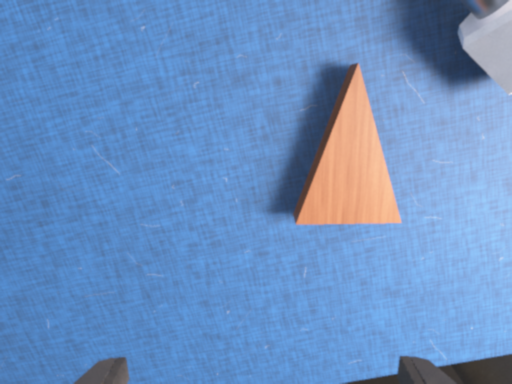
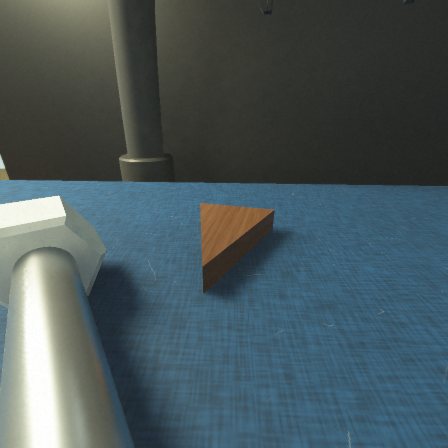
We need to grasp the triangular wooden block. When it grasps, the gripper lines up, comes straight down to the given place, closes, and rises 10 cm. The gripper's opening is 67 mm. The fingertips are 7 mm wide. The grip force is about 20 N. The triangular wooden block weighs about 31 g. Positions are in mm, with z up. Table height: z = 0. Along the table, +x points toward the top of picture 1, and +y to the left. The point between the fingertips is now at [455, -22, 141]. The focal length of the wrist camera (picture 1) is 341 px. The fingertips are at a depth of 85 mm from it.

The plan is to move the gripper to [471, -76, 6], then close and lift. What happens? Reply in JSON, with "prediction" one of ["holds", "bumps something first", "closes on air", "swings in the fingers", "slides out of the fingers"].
{"prediction": "holds"}

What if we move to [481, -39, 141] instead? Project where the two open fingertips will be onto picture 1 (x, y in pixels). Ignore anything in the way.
[189, 278] and [484, 275]

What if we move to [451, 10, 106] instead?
[76, 298] and [266, 296]

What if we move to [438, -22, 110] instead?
[164, 337] and [355, 335]

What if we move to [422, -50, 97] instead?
[247, 349] and [415, 348]

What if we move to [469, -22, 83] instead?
[178, 226] and [344, 224]

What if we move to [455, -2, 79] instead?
[135, 252] and [292, 250]

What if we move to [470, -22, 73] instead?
[183, 214] and [339, 212]
